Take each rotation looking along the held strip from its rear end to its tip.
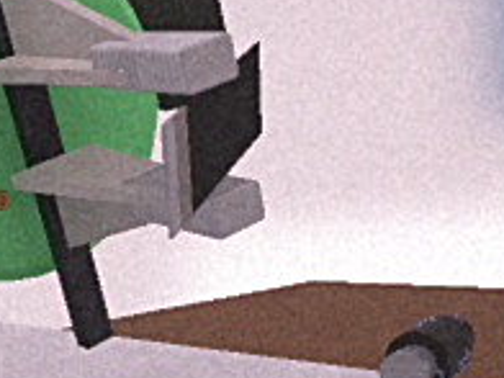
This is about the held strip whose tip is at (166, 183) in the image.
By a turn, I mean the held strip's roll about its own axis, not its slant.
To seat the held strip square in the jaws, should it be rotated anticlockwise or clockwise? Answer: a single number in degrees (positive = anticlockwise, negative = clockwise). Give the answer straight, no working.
-9
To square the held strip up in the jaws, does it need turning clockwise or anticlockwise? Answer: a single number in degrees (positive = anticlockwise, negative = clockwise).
-9
